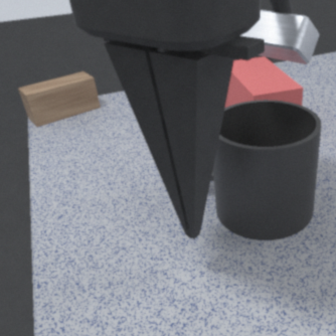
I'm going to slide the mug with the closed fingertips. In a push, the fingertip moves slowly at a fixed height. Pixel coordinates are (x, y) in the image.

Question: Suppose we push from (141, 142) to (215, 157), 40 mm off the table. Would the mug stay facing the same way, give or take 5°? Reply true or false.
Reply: true
